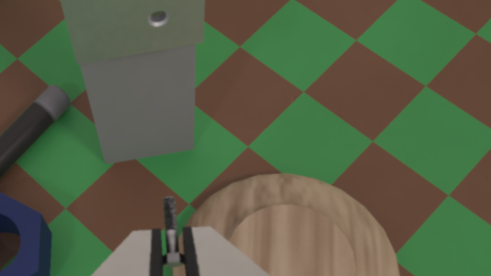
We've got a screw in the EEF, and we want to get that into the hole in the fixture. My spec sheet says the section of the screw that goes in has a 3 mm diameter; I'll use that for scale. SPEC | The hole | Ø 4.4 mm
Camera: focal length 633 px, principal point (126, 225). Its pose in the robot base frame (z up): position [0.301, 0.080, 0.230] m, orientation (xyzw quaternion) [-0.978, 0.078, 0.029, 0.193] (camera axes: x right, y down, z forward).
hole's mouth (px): (158, 18)
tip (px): (168, 198)
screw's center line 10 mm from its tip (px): (171, 239)
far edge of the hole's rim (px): (159, 24)
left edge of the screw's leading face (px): (162, 199)
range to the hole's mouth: 17.4 cm
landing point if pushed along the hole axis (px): (136, 25)
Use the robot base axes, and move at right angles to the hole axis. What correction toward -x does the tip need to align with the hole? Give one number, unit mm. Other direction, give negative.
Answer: -5.9
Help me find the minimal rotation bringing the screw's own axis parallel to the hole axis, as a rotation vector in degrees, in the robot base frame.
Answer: [-4, 0, 6]
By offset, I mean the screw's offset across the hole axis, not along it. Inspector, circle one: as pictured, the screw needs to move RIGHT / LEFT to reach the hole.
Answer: Right
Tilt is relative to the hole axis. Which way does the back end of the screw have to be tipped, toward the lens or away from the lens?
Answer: Toward the lens
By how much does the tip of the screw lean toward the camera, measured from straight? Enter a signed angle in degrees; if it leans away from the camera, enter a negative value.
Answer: 3°
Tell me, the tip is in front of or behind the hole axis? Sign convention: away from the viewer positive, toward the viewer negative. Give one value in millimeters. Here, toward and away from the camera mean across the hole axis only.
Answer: 0.5
